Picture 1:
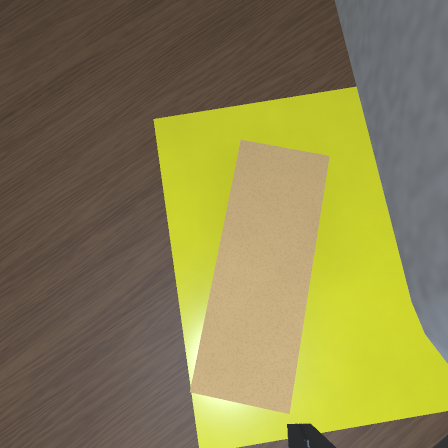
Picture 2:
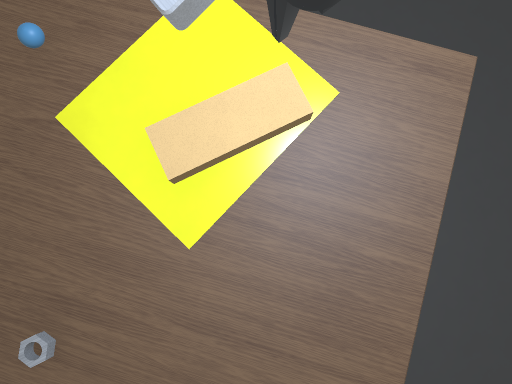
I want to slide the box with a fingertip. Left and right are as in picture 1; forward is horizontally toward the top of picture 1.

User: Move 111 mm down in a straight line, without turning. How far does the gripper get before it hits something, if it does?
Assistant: About 101 mm
